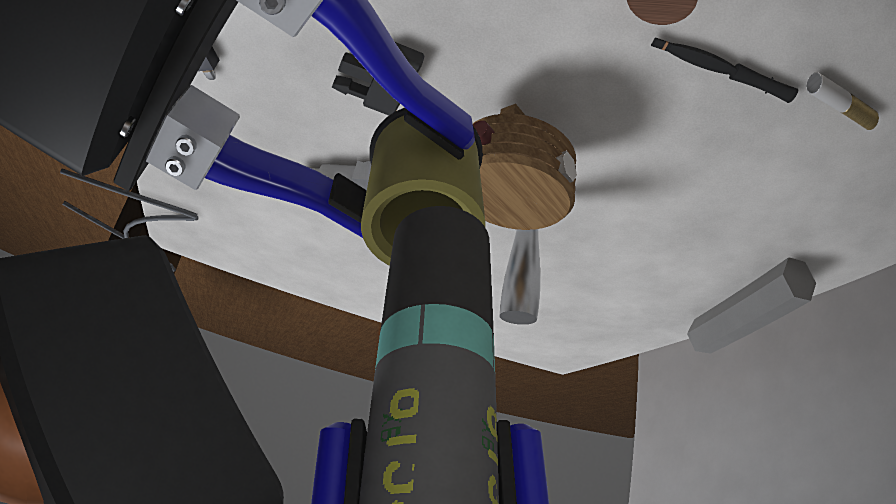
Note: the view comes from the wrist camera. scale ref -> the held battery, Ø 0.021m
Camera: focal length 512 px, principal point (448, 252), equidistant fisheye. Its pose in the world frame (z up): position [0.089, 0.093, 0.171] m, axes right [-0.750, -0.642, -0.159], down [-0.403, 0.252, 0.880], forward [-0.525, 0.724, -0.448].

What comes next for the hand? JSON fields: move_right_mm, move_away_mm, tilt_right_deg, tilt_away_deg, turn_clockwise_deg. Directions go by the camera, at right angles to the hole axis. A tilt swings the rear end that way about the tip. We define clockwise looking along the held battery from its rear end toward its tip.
{"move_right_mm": -4.3, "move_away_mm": 6.8, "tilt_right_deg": 2, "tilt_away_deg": -1, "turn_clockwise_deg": 0}
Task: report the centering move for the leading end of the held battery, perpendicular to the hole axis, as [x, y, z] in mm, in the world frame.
[-1.0, 7.4, 3.0]
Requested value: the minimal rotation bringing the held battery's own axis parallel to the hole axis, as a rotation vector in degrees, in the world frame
[2, -1, -1]
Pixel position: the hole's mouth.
(423, 230)
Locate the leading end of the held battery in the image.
(441, 242)
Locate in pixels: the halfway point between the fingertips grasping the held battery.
(430, 435)
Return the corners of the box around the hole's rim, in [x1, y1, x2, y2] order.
[379, 195, 467, 261]
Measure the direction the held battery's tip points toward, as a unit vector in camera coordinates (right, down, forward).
[0.03, -0.70, 0.72]
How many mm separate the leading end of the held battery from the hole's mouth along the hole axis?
11.5 mm
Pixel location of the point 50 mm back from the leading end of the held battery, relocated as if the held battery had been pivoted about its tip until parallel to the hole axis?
(443, 458)
